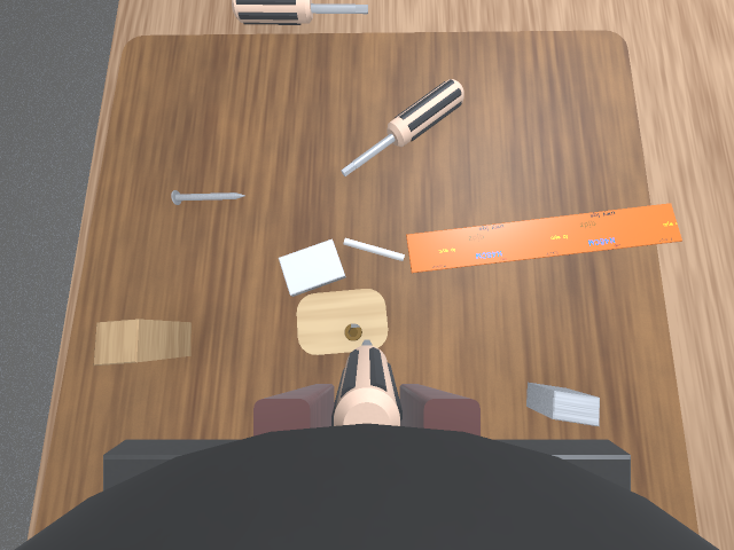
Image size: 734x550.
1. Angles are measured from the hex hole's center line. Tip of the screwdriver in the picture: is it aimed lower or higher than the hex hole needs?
higher

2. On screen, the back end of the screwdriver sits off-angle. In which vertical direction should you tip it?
Up

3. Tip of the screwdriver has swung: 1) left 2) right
1

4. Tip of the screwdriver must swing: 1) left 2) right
2

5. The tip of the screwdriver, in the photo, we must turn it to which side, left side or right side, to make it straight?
right

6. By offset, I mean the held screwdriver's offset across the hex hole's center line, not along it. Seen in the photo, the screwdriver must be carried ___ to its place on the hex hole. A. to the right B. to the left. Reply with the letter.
B

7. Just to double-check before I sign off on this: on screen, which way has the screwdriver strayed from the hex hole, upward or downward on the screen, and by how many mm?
Downward, 7 mm

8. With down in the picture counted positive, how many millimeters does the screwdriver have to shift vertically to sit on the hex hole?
-7 mm
